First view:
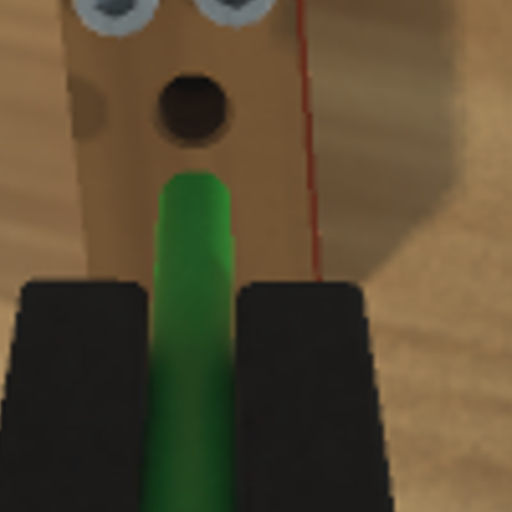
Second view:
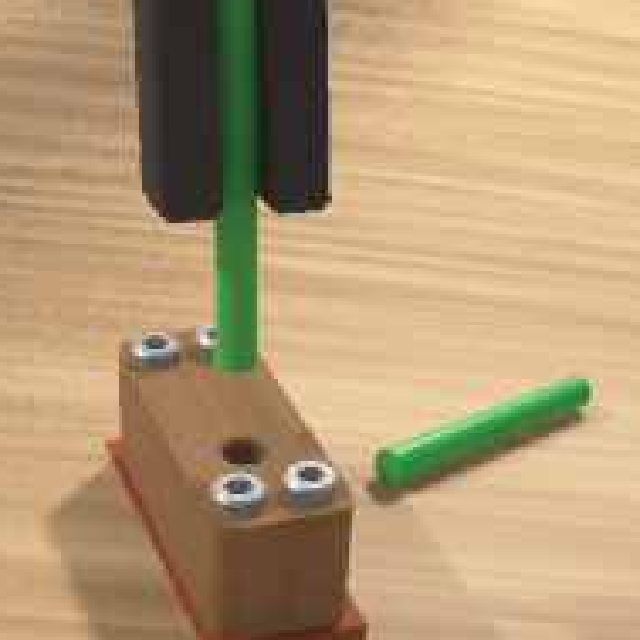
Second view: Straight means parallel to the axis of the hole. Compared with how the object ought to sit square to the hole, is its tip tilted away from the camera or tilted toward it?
Toward it

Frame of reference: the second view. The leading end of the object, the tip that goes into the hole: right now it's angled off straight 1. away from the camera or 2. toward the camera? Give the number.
2

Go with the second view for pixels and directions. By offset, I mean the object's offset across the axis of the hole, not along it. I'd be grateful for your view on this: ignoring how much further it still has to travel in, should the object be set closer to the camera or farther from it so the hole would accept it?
closer

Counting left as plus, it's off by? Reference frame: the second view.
1 mm

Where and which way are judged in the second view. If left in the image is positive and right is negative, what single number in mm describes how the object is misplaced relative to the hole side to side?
+1 mm
